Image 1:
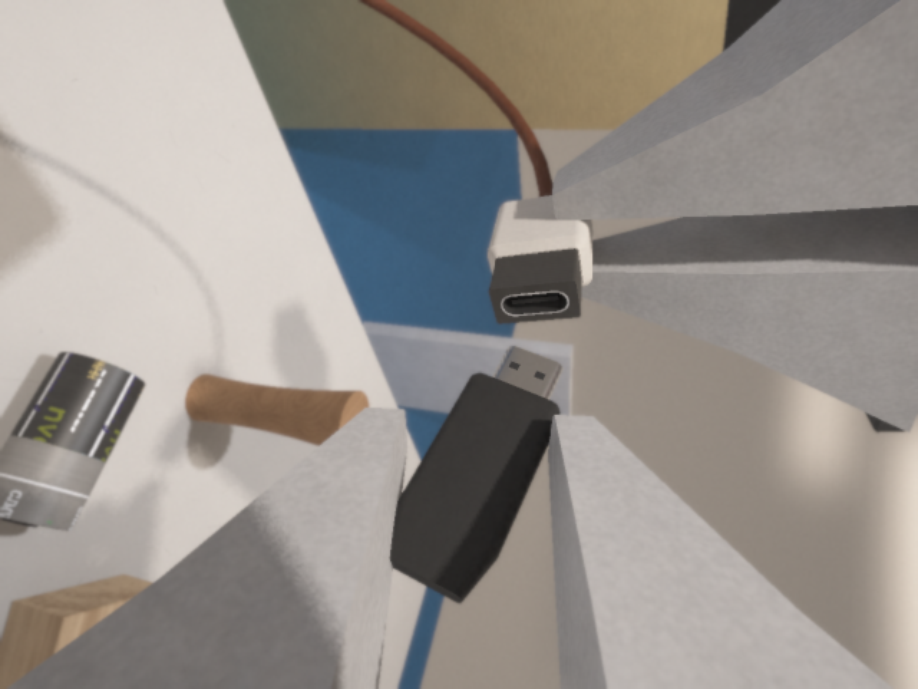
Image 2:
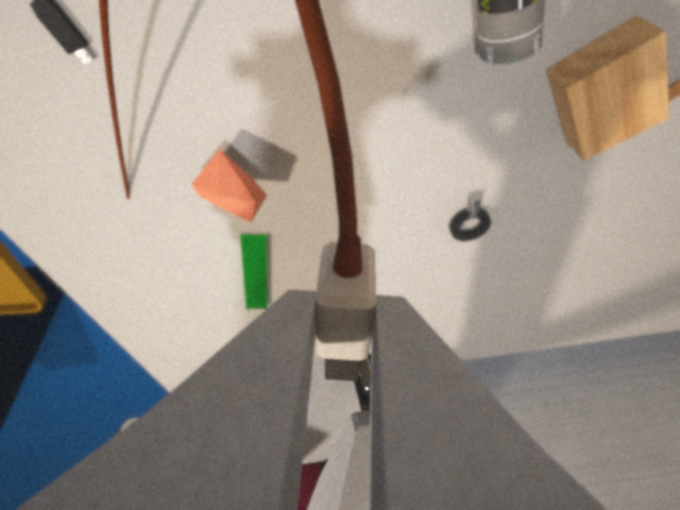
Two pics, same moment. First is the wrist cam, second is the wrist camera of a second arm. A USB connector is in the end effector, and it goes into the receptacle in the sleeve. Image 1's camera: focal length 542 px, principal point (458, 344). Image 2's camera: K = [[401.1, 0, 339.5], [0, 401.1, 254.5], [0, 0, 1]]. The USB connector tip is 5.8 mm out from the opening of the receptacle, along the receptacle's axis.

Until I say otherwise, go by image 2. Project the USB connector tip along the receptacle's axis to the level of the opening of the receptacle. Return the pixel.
(367, 354)
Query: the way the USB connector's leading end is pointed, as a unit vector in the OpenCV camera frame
[-0.07, -0.50, -0.86]
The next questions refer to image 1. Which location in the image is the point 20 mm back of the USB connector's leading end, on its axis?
(472, 479)
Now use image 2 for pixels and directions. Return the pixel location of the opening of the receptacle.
(342, 353)
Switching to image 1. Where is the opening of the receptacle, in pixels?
(534, 303)
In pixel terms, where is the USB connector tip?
(535, 357)
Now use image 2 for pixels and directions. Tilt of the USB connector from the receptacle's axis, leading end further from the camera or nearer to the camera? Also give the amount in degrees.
nearer, 18.6°
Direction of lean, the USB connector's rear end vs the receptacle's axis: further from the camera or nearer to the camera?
further
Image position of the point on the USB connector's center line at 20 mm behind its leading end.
(366, 390)
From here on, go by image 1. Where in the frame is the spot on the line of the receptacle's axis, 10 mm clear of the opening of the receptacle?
(528, 351)
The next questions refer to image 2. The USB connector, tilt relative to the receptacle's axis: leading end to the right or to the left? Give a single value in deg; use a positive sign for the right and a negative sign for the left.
-3.9
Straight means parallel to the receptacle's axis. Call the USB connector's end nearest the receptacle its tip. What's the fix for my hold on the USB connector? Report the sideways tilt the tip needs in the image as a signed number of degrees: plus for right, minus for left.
3.9°
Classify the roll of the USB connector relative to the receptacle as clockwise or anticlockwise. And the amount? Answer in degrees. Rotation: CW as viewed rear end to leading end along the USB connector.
clockwise, 16.8°
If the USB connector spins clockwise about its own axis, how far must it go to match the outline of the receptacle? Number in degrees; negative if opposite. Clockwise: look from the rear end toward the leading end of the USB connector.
-16.8
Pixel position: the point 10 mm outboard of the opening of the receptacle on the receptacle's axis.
(340, 380)
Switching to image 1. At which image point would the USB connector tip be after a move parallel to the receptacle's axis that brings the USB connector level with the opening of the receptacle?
(538, 330)
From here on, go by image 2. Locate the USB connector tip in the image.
(365, 370)
